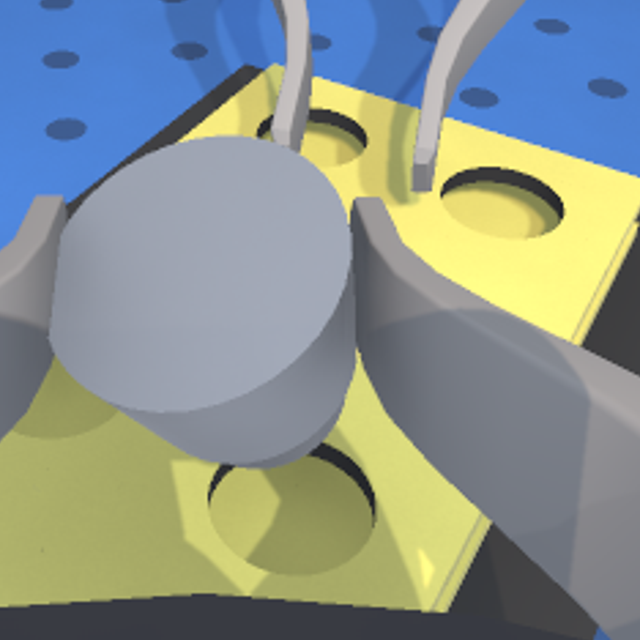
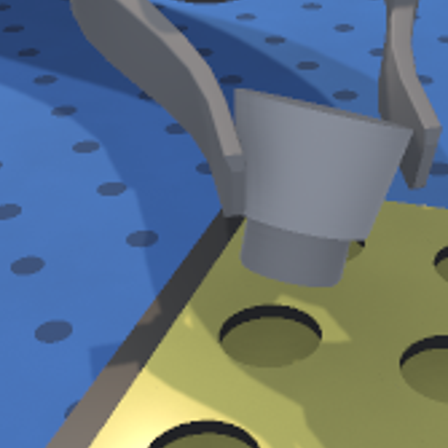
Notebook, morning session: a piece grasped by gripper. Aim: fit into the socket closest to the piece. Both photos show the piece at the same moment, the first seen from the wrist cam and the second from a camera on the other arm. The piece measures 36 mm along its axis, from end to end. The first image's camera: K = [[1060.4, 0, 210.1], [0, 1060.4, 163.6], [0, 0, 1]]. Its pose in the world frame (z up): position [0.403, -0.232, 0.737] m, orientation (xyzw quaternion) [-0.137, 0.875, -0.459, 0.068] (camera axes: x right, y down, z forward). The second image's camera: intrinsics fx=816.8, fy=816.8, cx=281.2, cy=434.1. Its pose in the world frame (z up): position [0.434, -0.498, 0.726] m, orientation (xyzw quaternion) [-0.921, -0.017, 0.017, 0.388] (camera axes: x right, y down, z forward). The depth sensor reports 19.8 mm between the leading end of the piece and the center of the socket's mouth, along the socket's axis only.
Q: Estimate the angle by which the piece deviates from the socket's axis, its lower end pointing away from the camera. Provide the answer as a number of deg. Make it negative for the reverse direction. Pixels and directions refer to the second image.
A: -20

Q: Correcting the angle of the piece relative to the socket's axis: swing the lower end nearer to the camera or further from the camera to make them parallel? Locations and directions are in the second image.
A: Further

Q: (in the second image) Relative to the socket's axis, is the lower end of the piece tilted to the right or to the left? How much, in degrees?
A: 13° left

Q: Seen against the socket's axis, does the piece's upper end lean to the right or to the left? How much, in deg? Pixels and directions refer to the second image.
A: 13° right

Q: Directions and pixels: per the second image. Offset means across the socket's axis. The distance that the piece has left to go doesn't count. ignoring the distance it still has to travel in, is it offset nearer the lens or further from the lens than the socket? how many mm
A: nearer the lens, 2 mm

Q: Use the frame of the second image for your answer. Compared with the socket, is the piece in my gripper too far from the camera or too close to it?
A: It's too close to the camera.

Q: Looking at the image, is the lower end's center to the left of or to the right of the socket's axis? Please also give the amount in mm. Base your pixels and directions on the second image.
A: 5 mm right
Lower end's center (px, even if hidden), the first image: [267, 393]
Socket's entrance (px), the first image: [291, 501]
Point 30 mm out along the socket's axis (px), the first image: [302, 360]
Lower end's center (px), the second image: [289, 271]
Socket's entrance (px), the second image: [270, 334]
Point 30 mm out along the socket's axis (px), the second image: [266, 227]
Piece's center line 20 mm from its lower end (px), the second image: [308, 183]
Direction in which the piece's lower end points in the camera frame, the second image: [-0.21, 0.89, 0.40]
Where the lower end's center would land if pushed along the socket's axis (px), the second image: [290, 340]
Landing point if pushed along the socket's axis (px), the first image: [262, 482]
